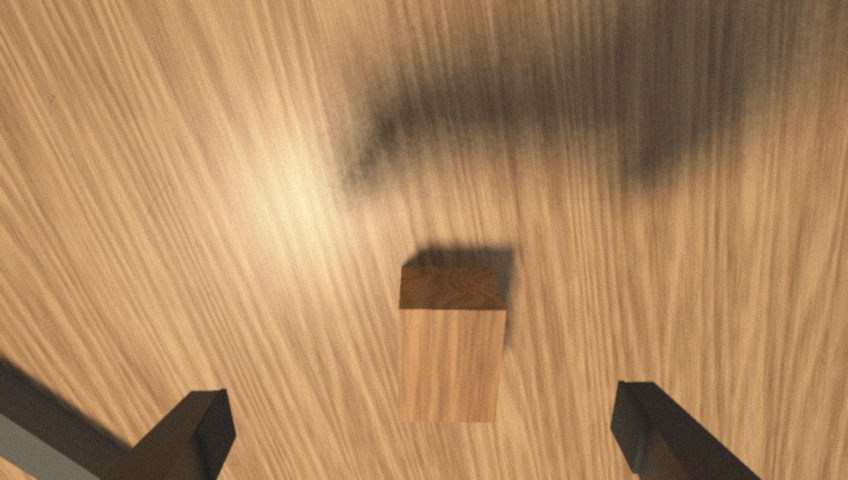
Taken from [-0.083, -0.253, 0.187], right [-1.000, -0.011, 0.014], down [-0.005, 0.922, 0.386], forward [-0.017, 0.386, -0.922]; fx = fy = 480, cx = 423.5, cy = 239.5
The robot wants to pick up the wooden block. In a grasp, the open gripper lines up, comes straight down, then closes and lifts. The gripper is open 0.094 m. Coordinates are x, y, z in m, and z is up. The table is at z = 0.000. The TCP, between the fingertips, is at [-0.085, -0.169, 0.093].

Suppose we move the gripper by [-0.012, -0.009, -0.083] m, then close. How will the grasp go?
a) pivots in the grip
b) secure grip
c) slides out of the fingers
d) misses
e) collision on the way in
d

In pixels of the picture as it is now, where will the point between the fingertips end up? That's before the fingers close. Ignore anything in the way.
[451, 243]

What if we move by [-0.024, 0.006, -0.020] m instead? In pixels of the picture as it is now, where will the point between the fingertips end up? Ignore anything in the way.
[503, 374]
